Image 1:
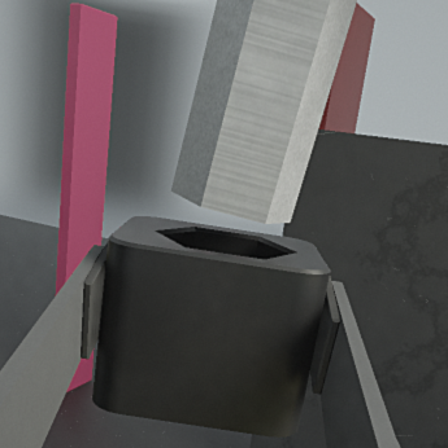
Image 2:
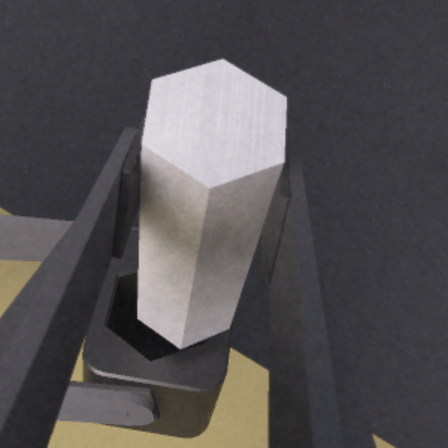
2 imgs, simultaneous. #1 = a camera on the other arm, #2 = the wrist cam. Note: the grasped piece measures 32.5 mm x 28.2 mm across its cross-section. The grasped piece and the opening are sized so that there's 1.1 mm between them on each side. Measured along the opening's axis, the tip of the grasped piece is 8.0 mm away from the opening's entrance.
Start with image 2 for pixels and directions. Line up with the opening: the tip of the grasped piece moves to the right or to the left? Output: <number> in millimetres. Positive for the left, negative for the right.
7

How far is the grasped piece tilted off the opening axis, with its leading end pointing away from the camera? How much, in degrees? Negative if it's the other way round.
6

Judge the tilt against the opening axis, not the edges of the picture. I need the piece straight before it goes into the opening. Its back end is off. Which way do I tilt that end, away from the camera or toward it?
Away from the camera.

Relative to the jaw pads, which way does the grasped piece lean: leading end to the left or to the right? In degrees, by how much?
0 degrees

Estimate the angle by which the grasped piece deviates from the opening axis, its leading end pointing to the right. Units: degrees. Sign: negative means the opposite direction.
1

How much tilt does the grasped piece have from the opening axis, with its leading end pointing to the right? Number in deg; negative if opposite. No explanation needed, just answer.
1

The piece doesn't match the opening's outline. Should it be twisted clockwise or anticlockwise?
clockwise

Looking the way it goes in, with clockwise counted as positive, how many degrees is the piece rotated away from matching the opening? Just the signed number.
-3
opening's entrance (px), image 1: (226, 241)
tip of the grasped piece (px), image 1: (231, 206)
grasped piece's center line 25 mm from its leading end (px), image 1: (257, 111)
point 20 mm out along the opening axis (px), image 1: (238, 162)
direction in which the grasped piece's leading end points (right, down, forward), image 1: [-0.26, 0.92, 0.29]
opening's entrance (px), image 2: (160, 307)
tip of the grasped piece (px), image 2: (186, 298)
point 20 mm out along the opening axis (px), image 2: (165, 275)
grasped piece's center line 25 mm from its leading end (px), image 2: (192, 264)
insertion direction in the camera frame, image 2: [-0.14, 0.60, 0.79]
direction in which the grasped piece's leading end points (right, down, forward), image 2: [-0.11, 0.51, 0.85]
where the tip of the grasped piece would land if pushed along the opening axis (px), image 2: (183, 311)
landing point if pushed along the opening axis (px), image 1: (226, 236)
